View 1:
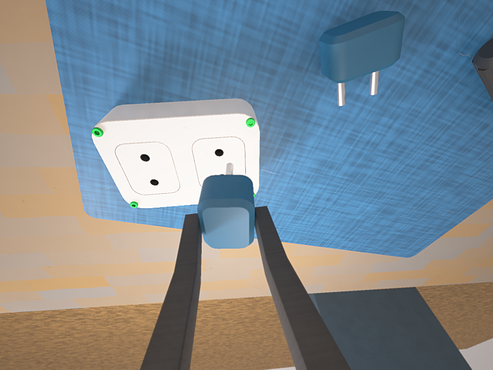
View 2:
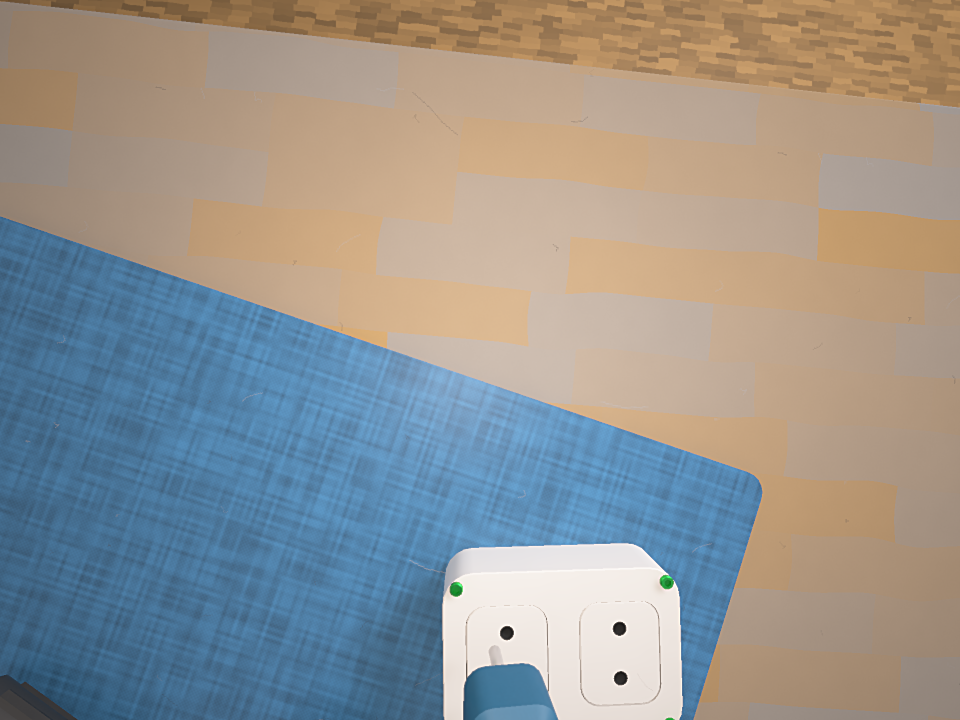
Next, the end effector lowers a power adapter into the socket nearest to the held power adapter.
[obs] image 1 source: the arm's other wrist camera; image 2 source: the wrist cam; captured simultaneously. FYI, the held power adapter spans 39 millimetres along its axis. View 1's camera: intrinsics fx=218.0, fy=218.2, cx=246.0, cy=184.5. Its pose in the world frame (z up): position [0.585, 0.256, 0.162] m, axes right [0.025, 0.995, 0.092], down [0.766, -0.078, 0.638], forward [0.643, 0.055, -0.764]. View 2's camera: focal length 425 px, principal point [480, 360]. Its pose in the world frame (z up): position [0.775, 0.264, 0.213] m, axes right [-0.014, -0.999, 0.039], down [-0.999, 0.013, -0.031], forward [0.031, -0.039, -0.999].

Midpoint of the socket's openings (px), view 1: [220, 165]
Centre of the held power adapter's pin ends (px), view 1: [230, 178]
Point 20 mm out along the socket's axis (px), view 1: [220, 185]
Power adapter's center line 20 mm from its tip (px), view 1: [229, 201]
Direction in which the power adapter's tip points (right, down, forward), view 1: [-0.01, -0.64, 0.77]
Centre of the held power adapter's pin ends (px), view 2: [494, 677]
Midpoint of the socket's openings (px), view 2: [507, 658]
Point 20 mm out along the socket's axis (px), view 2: [513, 697]
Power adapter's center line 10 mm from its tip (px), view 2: [498, 698]
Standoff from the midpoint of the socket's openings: 12 mm
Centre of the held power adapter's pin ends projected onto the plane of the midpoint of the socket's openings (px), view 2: [492, 655]
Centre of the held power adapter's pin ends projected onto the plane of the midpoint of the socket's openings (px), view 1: [230, 166]
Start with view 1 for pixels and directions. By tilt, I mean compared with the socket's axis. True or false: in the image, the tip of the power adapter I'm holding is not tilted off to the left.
True
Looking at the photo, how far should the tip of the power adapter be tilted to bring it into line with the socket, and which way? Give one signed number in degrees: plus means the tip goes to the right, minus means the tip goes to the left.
-5°
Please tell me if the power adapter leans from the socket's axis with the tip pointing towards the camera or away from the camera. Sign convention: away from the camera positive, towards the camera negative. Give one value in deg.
0
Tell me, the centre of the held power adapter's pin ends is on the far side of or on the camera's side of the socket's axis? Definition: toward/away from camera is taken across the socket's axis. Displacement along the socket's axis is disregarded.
Far side
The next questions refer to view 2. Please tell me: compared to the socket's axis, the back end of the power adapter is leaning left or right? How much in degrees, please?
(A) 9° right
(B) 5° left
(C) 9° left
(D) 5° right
D
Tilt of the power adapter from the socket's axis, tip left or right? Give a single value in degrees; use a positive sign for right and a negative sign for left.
-5
